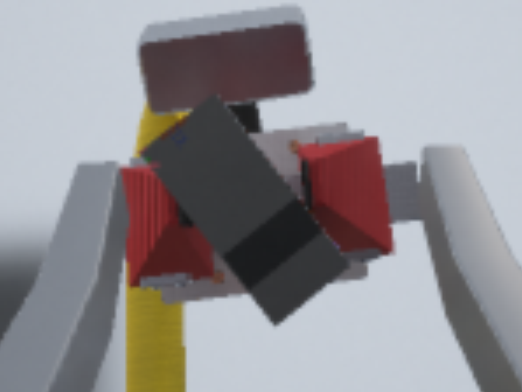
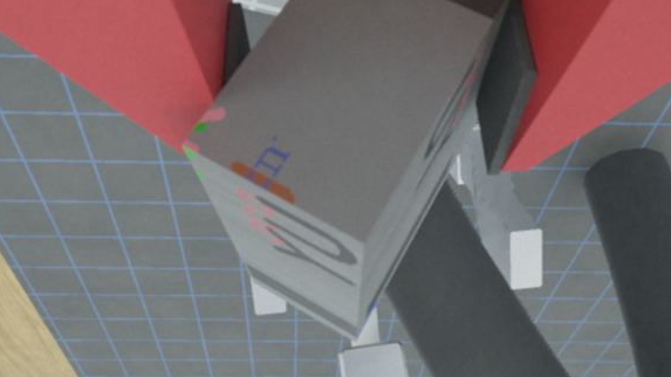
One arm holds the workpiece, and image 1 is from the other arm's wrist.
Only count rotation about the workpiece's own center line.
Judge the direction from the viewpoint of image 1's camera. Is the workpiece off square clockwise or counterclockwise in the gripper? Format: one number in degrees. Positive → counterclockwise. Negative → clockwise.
31
